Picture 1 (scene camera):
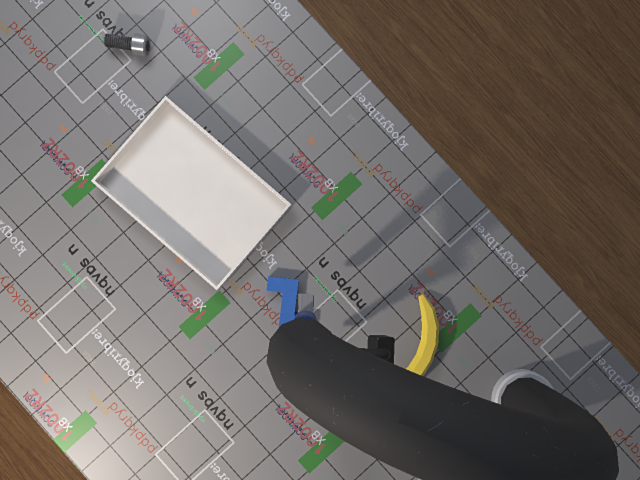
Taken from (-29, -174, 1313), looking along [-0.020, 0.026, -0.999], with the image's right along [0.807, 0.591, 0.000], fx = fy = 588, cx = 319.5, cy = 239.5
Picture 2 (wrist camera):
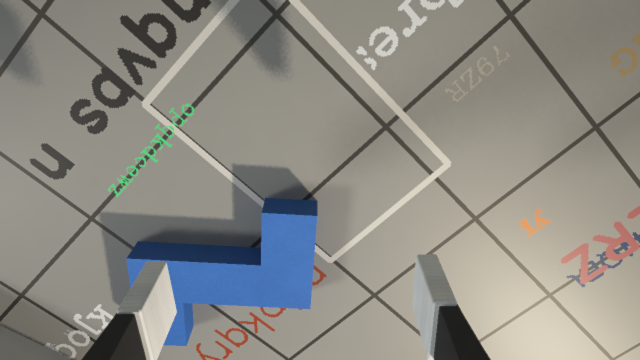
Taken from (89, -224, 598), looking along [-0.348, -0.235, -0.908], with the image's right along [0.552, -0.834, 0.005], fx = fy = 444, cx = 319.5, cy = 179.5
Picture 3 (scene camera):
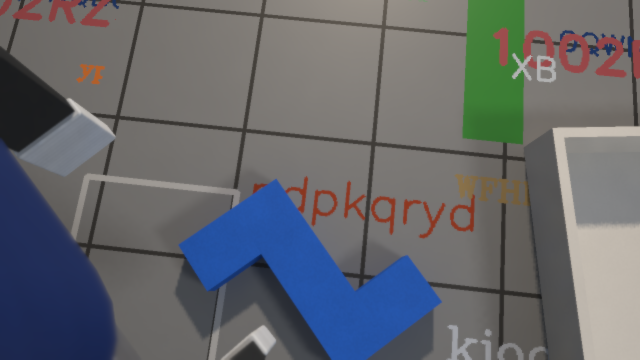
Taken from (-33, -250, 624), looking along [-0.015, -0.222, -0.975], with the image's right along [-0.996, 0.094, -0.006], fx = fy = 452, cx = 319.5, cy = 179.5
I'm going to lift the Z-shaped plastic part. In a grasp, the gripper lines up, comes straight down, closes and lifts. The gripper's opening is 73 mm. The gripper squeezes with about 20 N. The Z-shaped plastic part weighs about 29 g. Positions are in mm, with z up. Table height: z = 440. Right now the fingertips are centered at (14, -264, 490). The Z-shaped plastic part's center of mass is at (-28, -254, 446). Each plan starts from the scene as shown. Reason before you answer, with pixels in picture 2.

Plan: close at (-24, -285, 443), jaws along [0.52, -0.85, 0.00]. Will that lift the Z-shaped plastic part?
Open fingertips: (209, 294) and (375, 298)
Their height above the table: 3 mm
Way in: a finger hits the Z-shaped plastic part at (202, 303).
Answer: No.

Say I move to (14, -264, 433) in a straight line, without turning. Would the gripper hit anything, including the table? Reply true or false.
Path of the gripper's tip: (292, 284) to (299, 198)
Height above the table: 50 mm to -7 mm
After 50 mm, a finger hits the table at (404, 182).
Answer: true

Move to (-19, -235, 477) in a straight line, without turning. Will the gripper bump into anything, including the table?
Path of the gripper's tip: (292, 284) to (168, 289)
Height above the table: 50 mm to 37 mm
Nothing is in the way.
Answer: No.
